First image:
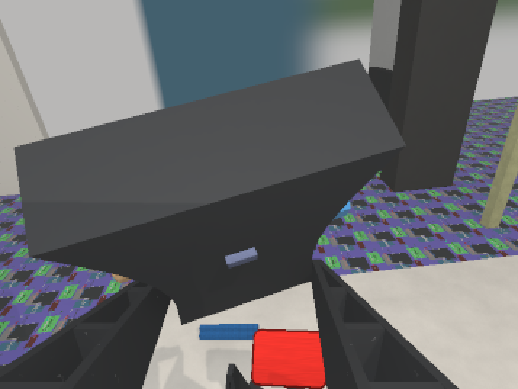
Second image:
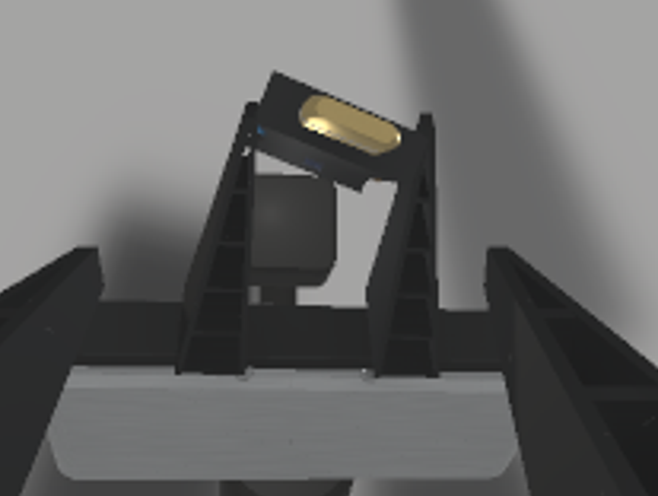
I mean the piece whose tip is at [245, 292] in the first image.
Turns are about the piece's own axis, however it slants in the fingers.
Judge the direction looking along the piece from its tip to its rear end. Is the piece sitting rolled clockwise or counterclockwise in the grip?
clockwise
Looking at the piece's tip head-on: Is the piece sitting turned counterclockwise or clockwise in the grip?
clockwise
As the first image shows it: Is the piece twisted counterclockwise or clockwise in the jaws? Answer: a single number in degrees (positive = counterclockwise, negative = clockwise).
19
